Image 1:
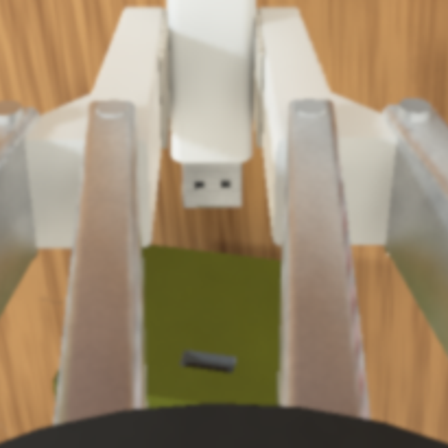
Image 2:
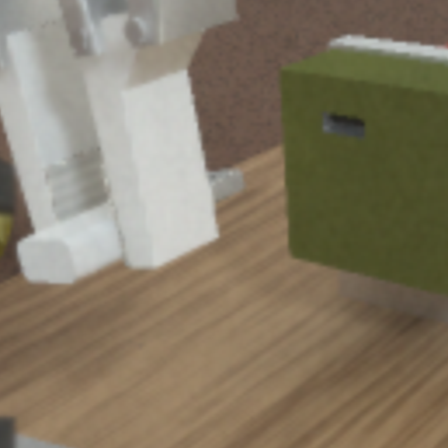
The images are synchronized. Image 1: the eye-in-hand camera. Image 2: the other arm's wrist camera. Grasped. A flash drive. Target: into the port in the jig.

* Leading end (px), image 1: (212, 201)
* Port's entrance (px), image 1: (208, 361)
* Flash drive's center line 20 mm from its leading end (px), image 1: (211, 117)
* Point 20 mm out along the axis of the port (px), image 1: (207, 292)
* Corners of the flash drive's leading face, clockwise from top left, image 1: (183, 195), (240, 194), (241, 207), (182, 208)
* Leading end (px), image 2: (223, 180)
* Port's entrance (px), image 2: (342, 125)
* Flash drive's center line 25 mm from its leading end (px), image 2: (145, 215)
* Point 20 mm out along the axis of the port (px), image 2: (292, 147)
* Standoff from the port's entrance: 43.7 mm
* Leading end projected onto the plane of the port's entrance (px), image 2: (339, 127)
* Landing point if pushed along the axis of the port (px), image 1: (212, 359)
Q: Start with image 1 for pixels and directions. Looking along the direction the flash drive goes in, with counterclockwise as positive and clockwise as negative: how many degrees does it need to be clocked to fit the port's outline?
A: -12°
